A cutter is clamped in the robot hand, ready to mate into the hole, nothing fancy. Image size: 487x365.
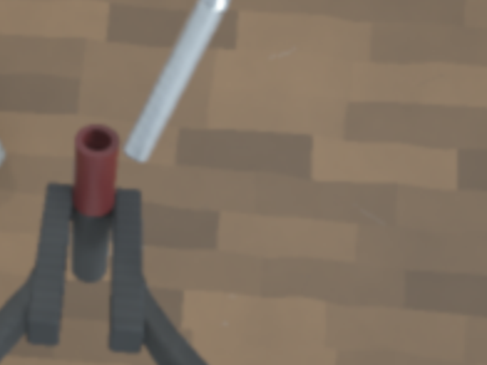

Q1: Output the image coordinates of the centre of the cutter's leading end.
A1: [133, 155]
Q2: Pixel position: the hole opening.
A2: [97, 140]
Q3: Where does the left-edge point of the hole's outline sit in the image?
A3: [82, 138]
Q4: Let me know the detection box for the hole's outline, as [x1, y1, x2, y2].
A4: [82, 129, 112, 151]
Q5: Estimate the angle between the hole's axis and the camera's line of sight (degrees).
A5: 43°
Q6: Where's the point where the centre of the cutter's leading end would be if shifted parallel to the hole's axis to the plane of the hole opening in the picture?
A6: [133, 163]
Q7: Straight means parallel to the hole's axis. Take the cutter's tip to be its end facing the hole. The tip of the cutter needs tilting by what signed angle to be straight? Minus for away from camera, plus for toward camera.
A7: -25°
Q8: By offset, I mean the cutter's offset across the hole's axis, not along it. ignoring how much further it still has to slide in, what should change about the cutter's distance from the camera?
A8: make it farther
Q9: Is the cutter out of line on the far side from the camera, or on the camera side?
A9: On the camera side, 5 mm.
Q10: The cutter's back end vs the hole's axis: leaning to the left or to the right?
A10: Right
